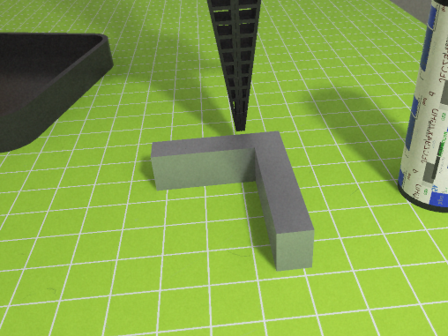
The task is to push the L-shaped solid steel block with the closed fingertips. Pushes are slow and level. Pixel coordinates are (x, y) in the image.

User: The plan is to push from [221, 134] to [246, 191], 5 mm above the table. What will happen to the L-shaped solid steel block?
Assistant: It slides along with almost no turn.

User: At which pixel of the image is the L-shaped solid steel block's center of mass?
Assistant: [246, 179]

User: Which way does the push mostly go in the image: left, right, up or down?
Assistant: down
